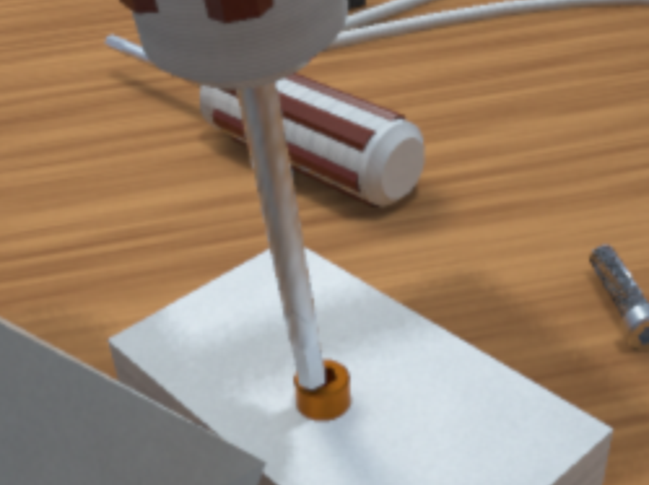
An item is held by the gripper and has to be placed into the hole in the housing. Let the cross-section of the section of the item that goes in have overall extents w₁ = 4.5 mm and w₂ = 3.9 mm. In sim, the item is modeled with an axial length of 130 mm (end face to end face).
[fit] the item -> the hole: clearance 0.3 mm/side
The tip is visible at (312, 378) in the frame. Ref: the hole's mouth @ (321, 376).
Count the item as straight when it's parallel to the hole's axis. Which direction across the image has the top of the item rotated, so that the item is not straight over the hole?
Left

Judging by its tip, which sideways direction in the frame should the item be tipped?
Left

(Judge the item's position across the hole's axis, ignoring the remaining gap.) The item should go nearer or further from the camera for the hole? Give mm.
Further, 2.0 mm.

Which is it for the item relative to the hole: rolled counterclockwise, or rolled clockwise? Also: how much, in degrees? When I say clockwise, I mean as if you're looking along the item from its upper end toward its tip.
Unclear from this view: probably between 18 degrees clockwise and 13 degrees counterclockwise. I'd look again from closer, or from another side.

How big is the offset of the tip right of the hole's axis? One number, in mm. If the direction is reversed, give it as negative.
-1.4

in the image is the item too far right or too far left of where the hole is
too far left

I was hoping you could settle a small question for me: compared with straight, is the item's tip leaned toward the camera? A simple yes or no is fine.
No

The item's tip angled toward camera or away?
away
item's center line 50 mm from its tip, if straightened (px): (285, 73)
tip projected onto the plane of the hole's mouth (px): (313, 385)
